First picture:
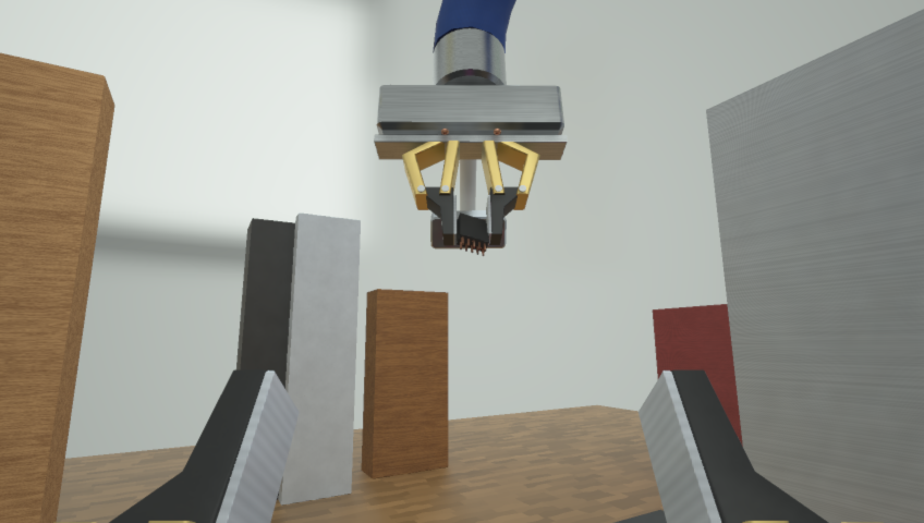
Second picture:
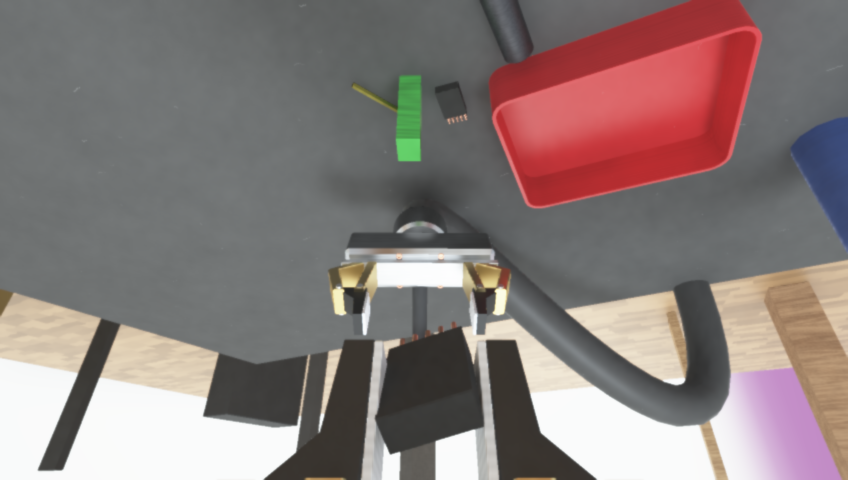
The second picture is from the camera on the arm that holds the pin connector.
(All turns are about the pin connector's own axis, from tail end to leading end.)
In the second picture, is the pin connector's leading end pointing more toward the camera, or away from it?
Away
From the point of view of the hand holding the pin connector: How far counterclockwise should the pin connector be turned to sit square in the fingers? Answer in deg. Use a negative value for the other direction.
-19
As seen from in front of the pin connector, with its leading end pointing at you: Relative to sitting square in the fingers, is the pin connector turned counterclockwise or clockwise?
Clockwise
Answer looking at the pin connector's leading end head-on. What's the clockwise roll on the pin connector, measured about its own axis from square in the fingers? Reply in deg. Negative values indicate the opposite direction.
19
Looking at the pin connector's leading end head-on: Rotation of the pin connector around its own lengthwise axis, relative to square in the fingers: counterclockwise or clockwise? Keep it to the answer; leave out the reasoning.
Clockwise
